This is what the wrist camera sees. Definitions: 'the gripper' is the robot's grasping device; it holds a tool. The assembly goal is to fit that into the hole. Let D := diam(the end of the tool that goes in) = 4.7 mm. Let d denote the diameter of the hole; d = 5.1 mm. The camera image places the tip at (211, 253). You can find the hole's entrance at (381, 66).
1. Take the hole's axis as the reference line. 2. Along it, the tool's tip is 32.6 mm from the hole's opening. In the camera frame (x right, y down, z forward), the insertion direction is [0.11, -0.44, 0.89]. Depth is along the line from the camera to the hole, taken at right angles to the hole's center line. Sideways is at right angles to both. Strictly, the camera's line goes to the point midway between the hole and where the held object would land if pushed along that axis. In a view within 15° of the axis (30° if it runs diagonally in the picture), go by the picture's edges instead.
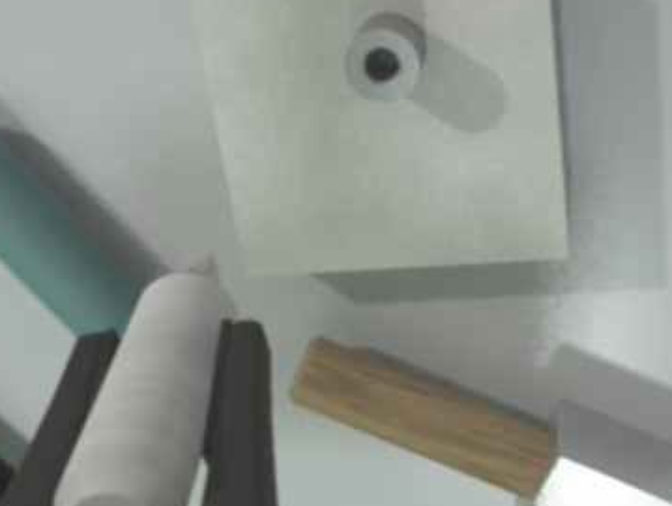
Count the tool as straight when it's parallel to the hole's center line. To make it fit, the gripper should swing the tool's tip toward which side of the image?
Right

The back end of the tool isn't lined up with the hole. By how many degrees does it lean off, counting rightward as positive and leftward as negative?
+6°

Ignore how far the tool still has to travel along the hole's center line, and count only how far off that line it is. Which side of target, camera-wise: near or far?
Far.

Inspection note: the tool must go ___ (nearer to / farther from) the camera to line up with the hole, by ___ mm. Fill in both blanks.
Nearer to, 23 mm

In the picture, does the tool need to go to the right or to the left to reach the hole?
It needs to go to the right.

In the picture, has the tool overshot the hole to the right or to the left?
It has overshot to the left.

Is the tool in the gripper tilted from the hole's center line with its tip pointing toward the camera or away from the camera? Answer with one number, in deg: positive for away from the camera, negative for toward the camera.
-1

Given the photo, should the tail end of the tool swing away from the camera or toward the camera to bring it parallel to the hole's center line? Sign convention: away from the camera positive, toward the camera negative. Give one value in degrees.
-1

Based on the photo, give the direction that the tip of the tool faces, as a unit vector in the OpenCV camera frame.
[0.02, -0.49, 0.87]

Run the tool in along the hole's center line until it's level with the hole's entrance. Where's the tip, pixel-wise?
(268, 161)
